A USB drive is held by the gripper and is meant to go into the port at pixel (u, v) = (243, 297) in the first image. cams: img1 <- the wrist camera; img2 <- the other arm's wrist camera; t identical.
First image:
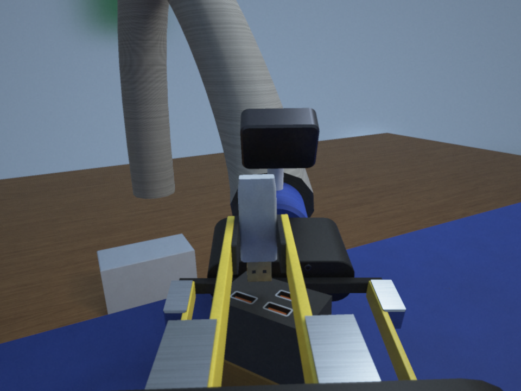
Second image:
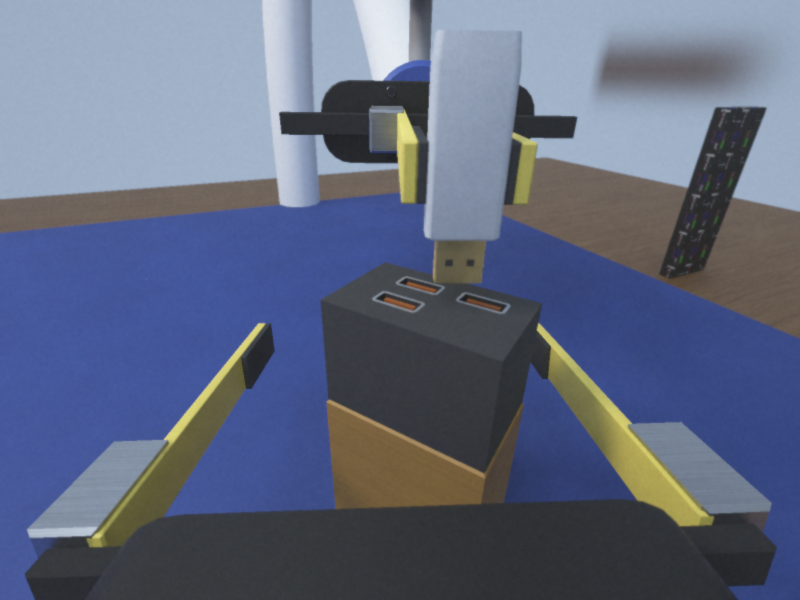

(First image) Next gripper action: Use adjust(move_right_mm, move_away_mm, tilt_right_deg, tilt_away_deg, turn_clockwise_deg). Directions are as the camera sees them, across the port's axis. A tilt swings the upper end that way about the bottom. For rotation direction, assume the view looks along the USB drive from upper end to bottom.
adjust(-8.3, -2.8, 0, 0, 33)
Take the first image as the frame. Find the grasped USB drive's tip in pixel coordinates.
[259, 279]
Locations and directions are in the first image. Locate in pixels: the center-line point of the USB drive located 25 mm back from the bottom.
[258, 234]
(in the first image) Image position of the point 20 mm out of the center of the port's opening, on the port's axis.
[242, 262]
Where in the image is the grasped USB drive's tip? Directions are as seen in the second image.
[456, 280]
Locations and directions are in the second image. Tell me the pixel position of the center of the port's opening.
[482, 302]
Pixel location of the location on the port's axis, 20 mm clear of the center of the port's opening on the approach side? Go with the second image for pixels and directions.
[491, 232]
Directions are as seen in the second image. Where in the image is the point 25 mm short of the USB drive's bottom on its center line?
[465, 181]
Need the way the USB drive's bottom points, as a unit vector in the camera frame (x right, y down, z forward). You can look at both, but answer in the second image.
[-0.01, 0.89, 0.47]
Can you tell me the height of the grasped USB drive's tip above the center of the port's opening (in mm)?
8.2
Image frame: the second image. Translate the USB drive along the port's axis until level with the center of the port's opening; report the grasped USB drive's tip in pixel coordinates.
[454, 308]
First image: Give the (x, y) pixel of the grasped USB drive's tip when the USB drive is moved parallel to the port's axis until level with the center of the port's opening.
[259, 293]
